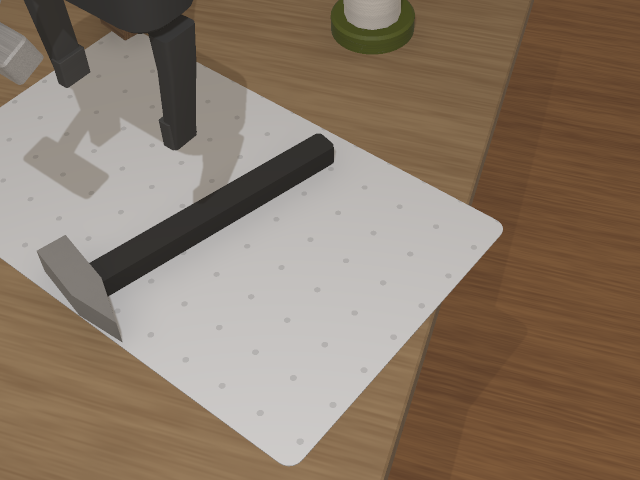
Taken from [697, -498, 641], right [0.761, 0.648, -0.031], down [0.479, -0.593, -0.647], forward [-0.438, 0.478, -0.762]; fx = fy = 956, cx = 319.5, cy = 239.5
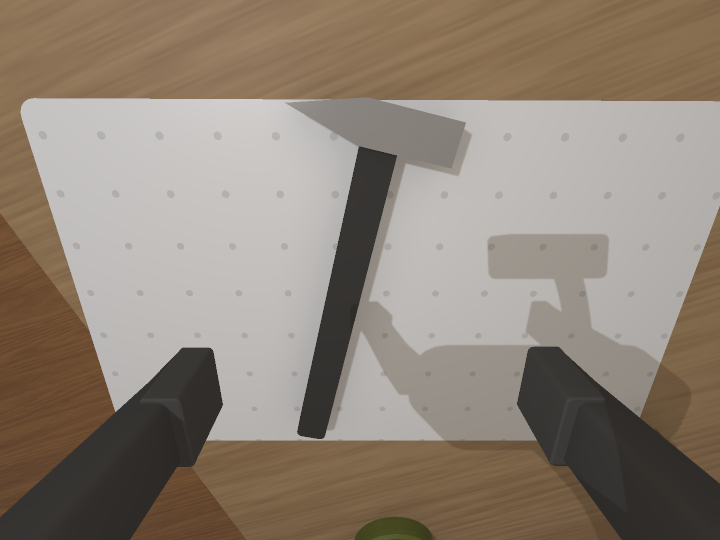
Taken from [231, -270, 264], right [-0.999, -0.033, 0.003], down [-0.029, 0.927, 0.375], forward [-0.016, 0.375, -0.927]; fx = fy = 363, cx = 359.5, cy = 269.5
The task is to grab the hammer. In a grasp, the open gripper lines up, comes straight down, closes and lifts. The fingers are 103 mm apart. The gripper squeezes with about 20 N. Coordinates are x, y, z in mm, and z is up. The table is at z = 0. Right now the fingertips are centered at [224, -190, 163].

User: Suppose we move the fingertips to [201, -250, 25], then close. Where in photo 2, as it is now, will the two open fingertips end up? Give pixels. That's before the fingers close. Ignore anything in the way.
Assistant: [323, 158] and [485, 158]

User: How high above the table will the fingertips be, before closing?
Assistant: 25 mm

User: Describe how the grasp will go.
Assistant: It slips out as the fingers close.
